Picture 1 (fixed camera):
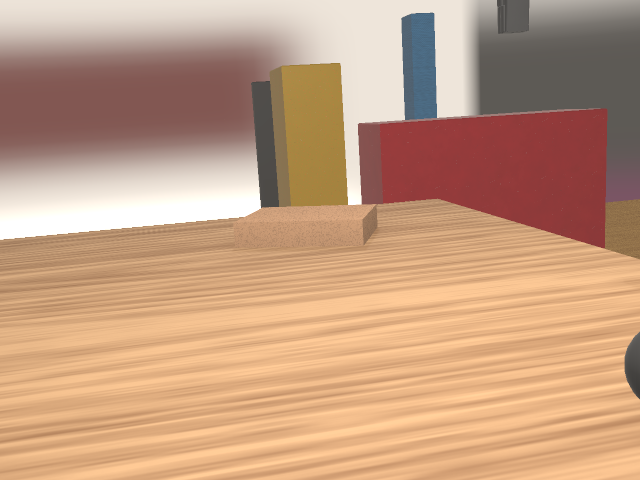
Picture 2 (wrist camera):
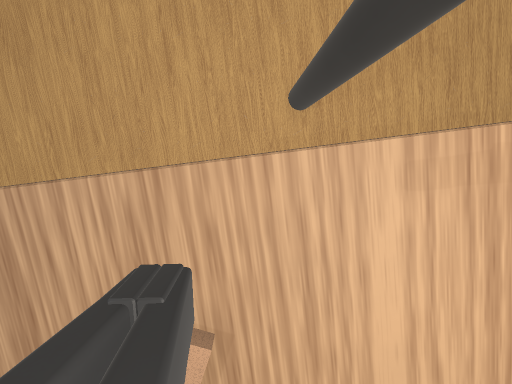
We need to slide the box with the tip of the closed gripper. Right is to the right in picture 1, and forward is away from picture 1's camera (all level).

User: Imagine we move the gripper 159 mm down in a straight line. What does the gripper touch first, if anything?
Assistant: Nothing
